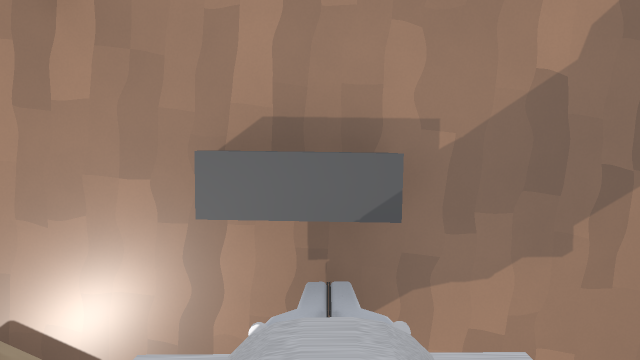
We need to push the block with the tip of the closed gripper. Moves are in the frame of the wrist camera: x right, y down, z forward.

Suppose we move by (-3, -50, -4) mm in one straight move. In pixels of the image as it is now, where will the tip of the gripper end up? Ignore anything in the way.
(319, 179)

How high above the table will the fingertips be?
11 mm

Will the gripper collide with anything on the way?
Yes
